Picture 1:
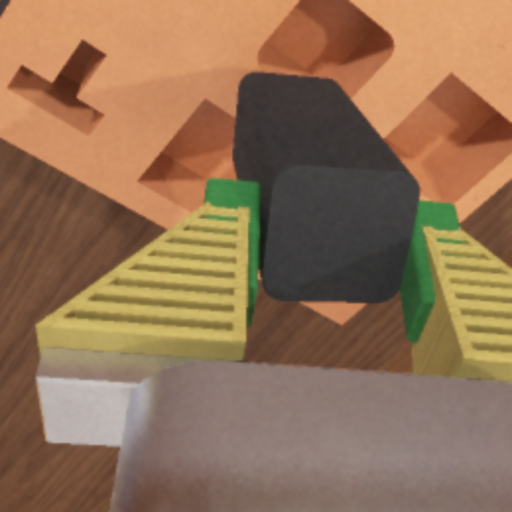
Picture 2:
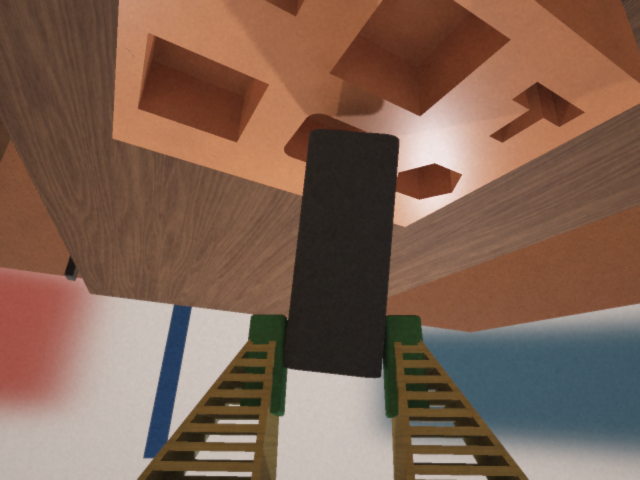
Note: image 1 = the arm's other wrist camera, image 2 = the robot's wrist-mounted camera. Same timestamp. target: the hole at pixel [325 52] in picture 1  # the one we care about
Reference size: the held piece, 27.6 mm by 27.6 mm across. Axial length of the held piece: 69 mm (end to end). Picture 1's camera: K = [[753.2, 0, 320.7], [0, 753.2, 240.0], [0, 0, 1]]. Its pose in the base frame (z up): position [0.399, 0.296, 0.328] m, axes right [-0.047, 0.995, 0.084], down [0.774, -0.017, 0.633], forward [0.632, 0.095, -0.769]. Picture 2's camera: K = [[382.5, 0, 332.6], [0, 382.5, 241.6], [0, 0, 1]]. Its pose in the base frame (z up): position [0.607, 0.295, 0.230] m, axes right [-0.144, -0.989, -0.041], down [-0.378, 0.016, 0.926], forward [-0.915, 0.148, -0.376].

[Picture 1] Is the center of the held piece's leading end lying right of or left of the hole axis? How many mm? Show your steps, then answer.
Leading end at x=287, y=126, hole at x=325, y=52
Gap along the axis ≈ 12.9 mm
Pushed straight in, it lands at x=284, y=102
Its miss has a component of 47.9 px left
Scale that way ≈ 3.66 px/mm
Offset = 47.9 / 3.66 = 13.1 mm
=> 13.1 mm left

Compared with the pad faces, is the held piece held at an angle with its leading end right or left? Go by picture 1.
Left

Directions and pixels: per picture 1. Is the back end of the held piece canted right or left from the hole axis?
Right

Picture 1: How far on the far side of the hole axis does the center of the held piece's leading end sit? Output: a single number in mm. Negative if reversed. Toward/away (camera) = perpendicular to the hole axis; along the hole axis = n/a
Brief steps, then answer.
Picture 1: leading end at x=287, y=126, hole at x=325, y=52
Picture 2: leading end at x=353, y=149, hole at x=329, y=146
Let g be the gap along the axis, d the offset away from picture 1's camera, and s the offset to the right in picture 1
s ≈ -13.1 mm
In picture 1 it looks 16.4 mm out along the axis: 0.44 g + 0.9 d + 0.06 s = 16.4
In picture 2 it looks 0.6 mm out along the axis: 0.81 g - 0.55 d + 0.2 s = 0.6
Solving: g = 12.7 mm, d = 12.9 mm
=> 12.9

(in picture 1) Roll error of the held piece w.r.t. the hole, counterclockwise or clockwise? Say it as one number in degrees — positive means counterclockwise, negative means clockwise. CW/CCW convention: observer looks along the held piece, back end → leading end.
31

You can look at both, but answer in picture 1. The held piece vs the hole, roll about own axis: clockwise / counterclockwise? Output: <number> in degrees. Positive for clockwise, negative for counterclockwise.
-31

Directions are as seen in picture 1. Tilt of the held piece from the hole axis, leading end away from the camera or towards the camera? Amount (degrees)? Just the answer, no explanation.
12° away
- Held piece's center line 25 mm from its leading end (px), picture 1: x=302, y=158
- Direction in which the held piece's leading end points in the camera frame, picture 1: [-0.19, -0.44, 0.88]
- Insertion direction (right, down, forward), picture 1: [-0.08, -0.63, 0.77]
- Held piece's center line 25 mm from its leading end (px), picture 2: x=346, y=224
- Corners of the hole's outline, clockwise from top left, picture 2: x=312, y=109, x=384, y=139, x=343, y=175, x=279, y=153
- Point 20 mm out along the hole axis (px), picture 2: x=327, y=192
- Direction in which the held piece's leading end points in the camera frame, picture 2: [0.10, -0.98, 0.14]
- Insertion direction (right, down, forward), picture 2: [0.04, -0.93, 0.38]
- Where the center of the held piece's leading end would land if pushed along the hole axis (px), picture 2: x=354, y=118

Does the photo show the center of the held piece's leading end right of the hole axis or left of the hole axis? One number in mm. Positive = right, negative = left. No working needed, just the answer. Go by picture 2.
8.5
